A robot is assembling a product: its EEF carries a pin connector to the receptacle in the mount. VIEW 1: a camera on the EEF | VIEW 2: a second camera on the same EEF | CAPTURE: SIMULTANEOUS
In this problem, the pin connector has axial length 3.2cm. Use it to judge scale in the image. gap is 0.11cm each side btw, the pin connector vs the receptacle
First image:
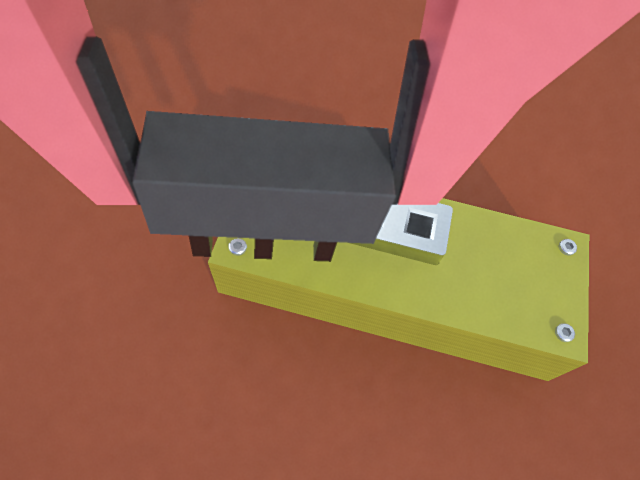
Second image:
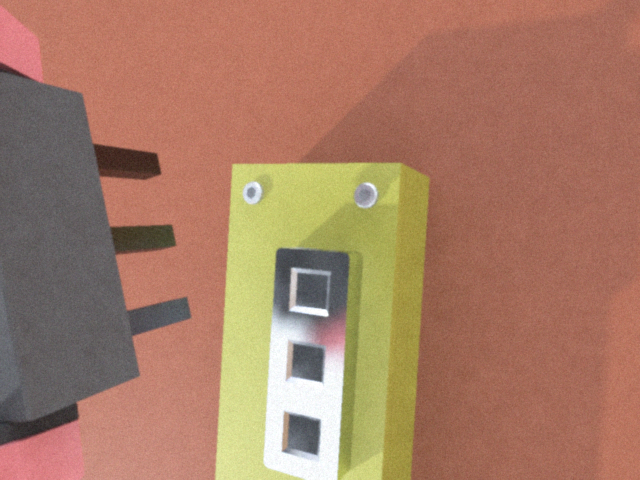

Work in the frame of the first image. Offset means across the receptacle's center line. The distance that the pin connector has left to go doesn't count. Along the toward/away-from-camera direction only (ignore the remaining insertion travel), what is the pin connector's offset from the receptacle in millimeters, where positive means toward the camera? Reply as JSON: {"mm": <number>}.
{"mm": 18.9}
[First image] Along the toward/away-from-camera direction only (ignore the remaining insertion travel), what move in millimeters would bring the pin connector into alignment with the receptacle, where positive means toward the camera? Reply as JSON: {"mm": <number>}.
{"mm": -18.9}
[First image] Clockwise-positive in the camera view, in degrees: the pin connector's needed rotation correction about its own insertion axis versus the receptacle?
16°
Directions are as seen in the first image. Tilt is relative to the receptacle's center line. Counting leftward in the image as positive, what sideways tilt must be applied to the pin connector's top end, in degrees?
4°
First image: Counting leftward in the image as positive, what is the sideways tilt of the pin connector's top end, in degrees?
-4°
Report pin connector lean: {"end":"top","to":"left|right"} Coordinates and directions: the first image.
{"end":"top","to":"right"}
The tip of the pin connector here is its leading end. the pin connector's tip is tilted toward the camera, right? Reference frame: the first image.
yes
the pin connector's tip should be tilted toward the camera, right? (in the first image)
no
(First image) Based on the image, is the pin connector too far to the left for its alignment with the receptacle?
Yes
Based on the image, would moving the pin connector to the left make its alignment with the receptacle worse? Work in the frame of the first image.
Yes
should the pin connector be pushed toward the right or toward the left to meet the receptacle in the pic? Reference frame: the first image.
toward the right
